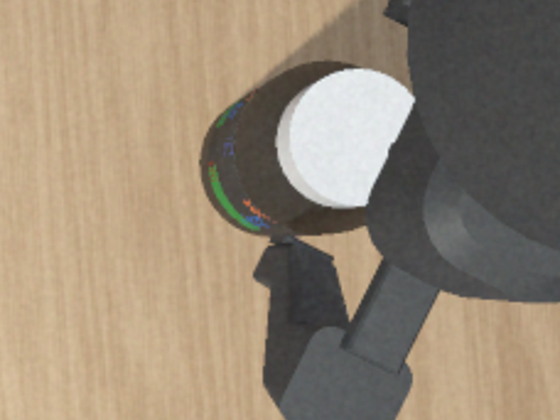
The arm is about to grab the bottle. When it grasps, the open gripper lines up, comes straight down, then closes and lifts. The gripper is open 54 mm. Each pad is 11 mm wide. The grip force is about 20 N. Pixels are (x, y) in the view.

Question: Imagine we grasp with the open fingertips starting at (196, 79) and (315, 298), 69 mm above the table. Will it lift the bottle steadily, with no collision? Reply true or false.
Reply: false
